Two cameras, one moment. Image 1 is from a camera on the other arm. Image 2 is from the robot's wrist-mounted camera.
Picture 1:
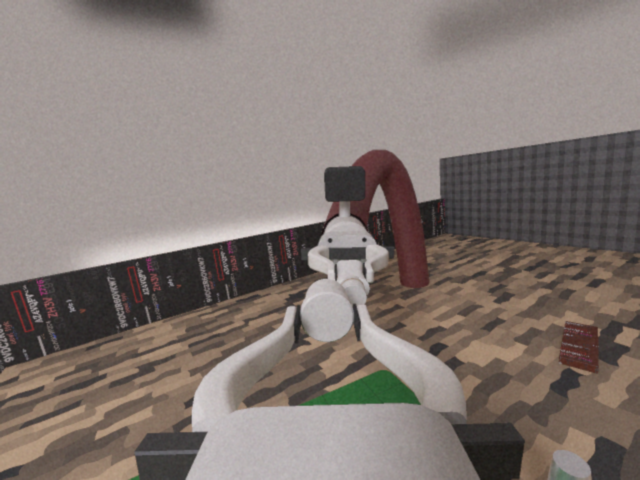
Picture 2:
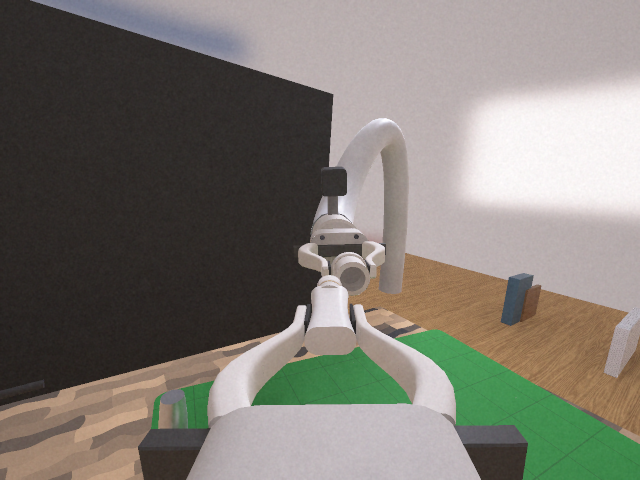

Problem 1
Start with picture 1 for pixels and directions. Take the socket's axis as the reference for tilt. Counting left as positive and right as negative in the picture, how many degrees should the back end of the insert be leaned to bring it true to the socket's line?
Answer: 3°
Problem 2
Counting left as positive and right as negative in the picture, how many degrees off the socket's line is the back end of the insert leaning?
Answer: -3°
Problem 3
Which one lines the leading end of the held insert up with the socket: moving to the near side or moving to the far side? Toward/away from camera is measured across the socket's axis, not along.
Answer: Near side
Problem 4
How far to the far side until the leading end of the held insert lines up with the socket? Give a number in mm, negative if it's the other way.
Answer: -4.4
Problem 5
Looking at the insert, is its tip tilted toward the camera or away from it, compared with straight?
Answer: toward
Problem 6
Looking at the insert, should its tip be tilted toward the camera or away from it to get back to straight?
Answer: away
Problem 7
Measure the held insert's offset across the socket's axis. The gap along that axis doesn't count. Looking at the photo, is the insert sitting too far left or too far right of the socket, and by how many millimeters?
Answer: Too far right, 15.5 mm
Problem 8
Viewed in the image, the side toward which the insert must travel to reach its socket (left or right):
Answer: Left
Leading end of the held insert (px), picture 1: [353, 297]
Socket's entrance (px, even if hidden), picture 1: [326, 298]
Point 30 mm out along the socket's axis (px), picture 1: [326, 280]
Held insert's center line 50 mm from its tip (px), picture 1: [350, 273]
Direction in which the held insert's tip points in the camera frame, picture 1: [-0.04, 0.18, -0.98]
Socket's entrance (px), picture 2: [352, 279]
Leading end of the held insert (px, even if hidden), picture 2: [329, 286]
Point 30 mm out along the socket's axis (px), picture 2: [360, 295]
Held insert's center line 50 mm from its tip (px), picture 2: [330, 324]
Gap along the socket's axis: 5.9 mm
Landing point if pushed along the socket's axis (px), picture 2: [329, 283]
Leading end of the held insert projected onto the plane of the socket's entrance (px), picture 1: [354, 301]
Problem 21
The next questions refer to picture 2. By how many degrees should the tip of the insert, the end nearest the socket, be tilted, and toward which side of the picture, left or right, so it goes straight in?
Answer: 3° to the left
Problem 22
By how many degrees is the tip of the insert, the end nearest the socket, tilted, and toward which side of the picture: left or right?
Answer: 3° to the right
